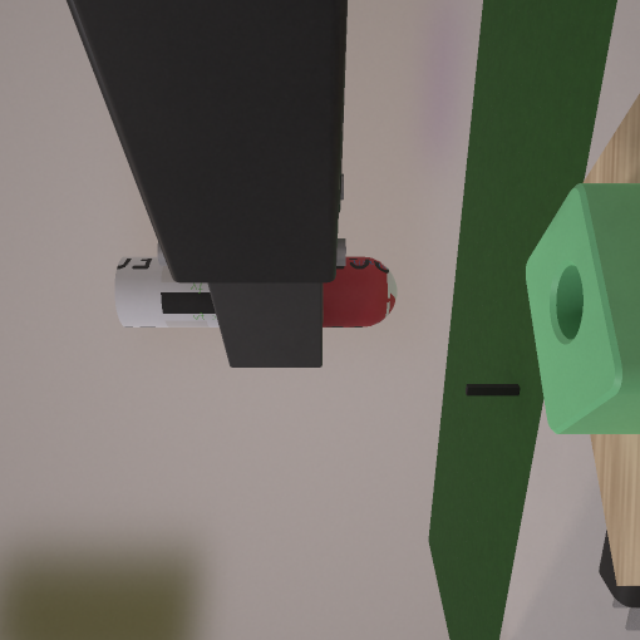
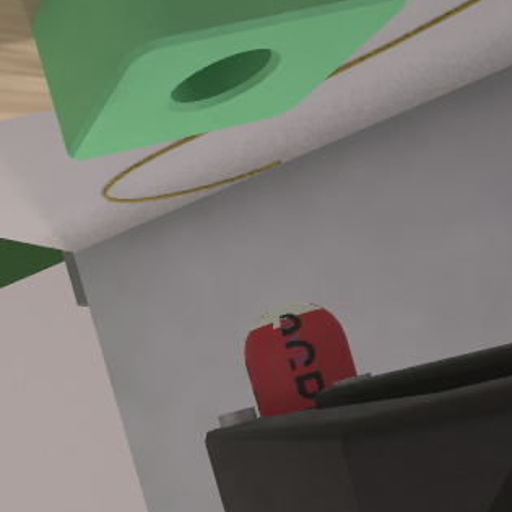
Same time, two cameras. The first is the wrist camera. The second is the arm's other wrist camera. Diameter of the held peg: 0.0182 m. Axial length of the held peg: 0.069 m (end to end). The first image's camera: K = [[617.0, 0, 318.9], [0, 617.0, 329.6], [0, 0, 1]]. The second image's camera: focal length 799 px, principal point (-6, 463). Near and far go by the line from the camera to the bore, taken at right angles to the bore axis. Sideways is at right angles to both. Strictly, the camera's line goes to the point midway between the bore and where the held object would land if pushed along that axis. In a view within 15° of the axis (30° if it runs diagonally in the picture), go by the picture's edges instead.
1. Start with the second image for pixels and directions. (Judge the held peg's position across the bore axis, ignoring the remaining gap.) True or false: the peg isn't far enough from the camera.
True
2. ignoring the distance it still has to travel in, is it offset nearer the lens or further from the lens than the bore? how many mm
nearer the lens, 3 mm
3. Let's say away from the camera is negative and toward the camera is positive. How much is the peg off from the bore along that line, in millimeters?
+3 mm
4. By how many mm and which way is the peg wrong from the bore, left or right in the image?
1 mm left
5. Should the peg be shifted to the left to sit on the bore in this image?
No
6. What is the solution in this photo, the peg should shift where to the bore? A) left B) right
B
